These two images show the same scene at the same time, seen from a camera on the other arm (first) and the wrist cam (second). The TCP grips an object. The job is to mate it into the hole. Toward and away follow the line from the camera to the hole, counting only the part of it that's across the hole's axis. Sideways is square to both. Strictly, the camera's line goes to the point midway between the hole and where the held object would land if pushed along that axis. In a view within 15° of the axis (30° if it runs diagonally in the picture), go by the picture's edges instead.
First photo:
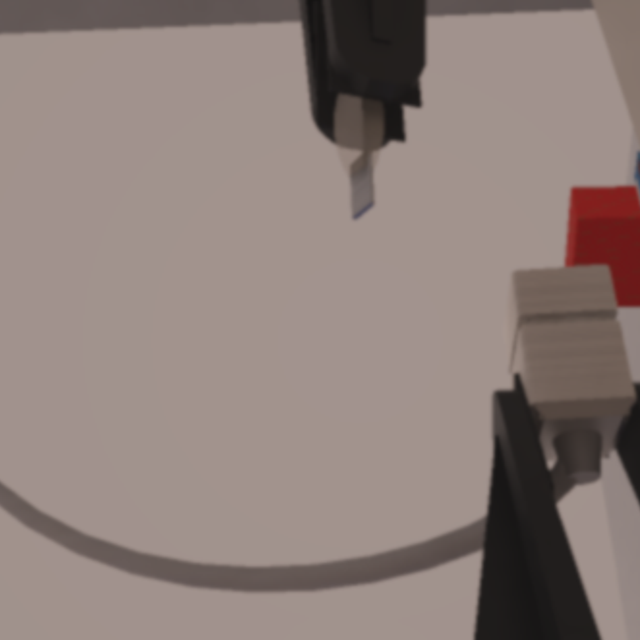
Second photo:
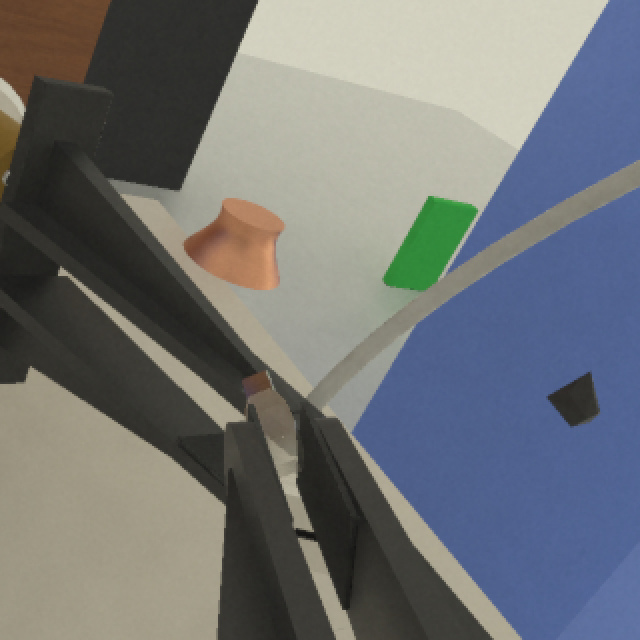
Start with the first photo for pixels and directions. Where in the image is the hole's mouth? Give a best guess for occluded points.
[553, 300]
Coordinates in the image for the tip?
[363, 211]
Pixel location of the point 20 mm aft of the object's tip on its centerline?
[358, 107]
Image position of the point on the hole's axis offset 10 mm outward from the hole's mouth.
[544, 249]
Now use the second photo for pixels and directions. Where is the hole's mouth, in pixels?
[306, 535]
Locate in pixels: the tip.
[254, 377]
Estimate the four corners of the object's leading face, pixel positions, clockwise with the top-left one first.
[240, 380], [266, 369], [268, 373], [241, 384]
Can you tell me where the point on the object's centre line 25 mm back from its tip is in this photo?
[284, 459]
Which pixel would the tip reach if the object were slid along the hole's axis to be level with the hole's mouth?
[251, 369]
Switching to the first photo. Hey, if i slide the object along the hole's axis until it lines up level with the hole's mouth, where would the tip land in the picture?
[363, 228]
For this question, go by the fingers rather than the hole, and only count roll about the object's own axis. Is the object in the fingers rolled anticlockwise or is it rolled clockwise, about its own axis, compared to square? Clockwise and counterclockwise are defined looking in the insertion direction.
Anticlockwise
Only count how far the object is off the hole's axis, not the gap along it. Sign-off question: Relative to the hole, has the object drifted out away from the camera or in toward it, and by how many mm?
In toward the camera, 25 mm
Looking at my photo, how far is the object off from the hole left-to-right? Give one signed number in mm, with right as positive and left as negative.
-26 mm
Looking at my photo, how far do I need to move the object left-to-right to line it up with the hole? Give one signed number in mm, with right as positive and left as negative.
+26 mm
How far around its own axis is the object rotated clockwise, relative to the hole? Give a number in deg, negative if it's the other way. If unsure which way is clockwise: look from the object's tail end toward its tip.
-42
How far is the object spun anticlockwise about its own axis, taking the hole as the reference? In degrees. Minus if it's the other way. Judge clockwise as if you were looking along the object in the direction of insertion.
+42
